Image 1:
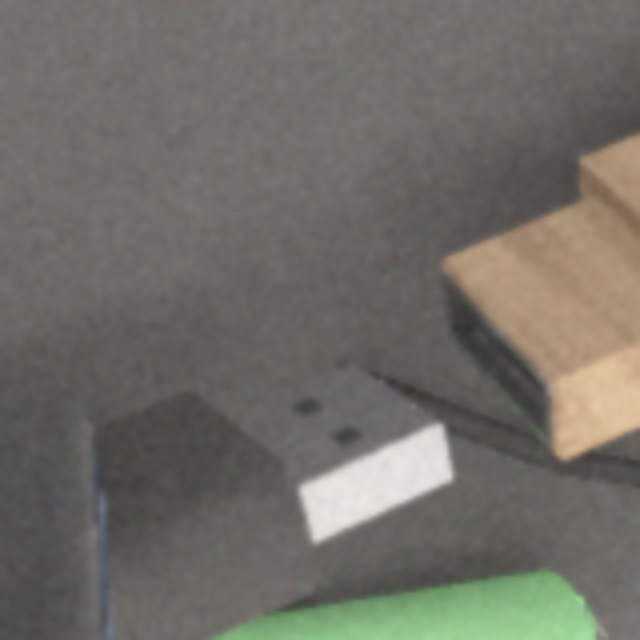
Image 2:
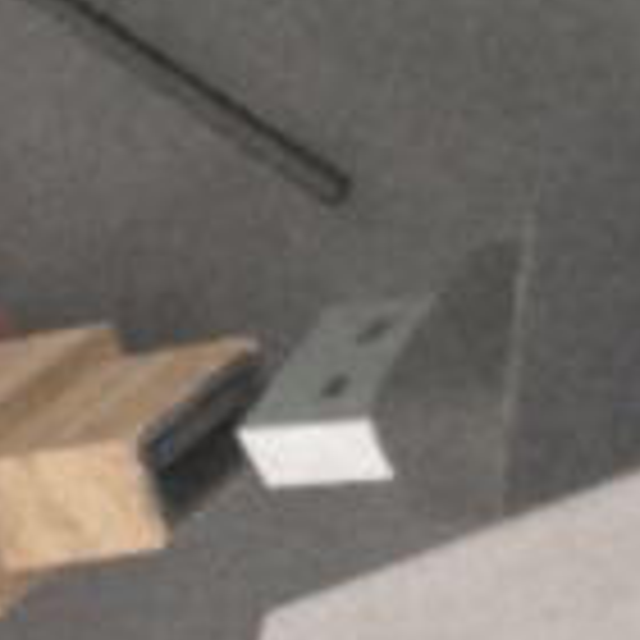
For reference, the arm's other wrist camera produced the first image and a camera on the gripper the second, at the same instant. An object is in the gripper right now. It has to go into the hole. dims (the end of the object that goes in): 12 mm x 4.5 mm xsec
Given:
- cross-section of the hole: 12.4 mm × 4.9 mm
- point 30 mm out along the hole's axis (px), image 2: (611, 372)
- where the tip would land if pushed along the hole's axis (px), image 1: (497, 377)
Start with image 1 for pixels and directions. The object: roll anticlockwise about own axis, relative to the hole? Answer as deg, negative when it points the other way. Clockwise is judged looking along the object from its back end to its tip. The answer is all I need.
14
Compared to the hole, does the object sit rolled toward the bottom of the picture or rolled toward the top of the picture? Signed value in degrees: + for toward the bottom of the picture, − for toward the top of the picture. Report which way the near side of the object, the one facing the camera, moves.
-14
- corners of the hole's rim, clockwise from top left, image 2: (143, 448), (251, 359), (276, 427), (170, 520)
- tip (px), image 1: (403, 418)
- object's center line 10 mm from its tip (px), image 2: (426, 383)
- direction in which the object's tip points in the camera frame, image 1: [0.89, -0.33, 0.30]
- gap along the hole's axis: 7.5 mm
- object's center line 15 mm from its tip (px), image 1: (214, 503)
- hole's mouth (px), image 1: (497, 359)
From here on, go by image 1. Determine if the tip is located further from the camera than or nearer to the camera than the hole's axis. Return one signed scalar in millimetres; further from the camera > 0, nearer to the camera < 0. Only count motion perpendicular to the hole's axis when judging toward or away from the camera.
1.4
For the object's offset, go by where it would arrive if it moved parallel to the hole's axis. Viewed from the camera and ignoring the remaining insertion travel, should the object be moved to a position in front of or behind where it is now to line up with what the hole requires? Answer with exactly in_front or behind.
in_front
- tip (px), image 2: (297, 394)
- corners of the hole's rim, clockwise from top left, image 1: (448, 283), (544, 384), (548, 438), (453, 335)
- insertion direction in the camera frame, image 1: [0.91, -0.34, 0.23]
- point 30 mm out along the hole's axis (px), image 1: (105, 528)
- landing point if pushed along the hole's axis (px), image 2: (203, 410)
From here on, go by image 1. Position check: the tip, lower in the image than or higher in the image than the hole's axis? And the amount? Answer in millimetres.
1.1 mm lower
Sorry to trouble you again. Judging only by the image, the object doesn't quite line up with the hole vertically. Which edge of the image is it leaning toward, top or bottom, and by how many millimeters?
Bottom, 1.1 mm
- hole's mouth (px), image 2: (212, 437)
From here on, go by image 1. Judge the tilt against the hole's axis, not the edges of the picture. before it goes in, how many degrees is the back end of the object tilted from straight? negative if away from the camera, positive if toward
+4°
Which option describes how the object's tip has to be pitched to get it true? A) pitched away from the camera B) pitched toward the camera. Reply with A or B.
B
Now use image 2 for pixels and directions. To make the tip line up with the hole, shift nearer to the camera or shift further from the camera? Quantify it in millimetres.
0.5 mm further
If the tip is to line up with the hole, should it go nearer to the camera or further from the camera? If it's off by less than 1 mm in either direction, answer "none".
none
